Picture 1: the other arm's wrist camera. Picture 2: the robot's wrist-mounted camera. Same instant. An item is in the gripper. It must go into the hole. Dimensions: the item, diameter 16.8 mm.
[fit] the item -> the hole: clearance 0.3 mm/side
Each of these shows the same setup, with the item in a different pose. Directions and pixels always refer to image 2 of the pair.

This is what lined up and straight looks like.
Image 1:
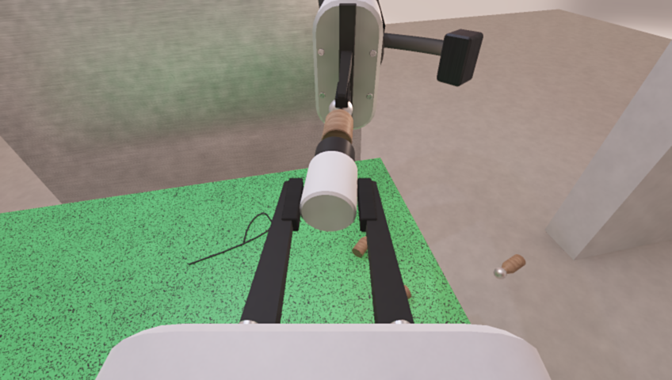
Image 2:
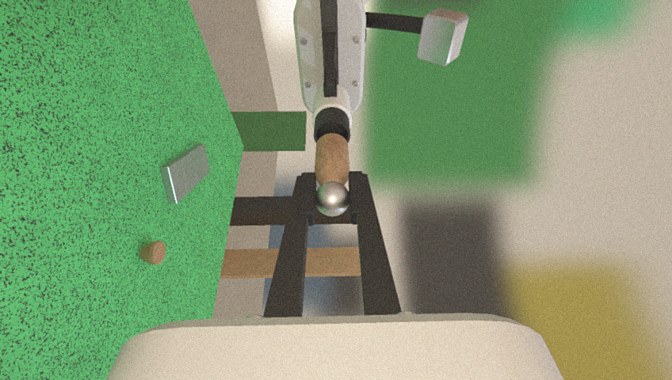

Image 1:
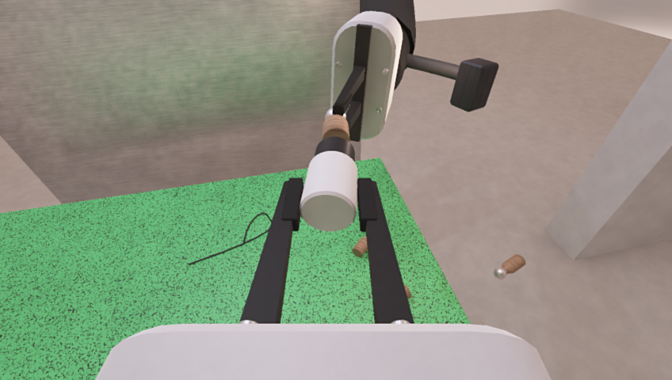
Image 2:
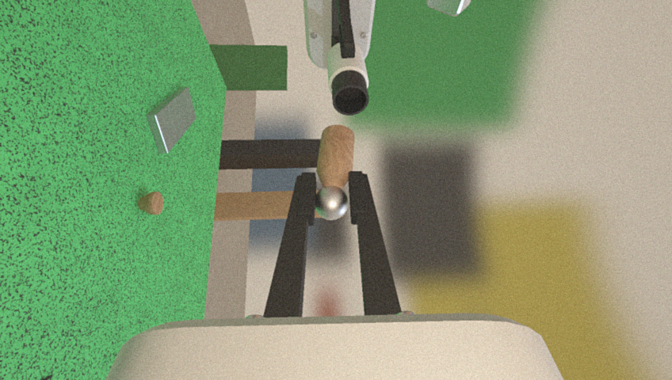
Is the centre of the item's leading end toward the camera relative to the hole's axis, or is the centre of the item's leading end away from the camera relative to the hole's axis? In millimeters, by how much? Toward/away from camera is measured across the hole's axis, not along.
0 mm
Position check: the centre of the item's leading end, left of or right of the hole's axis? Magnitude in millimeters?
9 mm left
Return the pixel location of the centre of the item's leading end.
[338, 135]

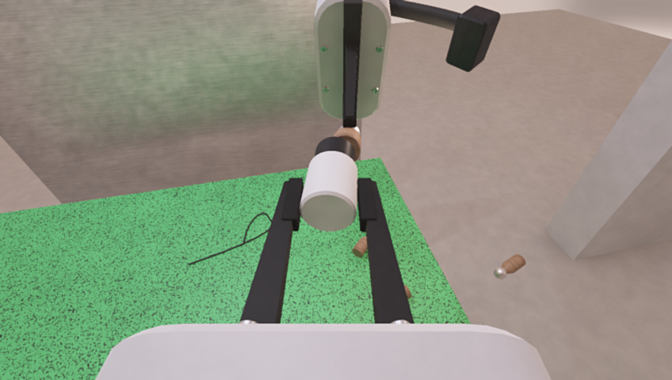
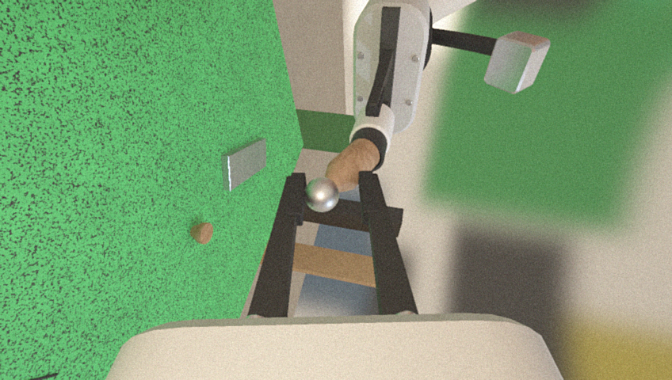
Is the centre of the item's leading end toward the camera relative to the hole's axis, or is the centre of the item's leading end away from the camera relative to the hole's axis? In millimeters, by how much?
5 mm toward
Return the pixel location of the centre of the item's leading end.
[365, 152]
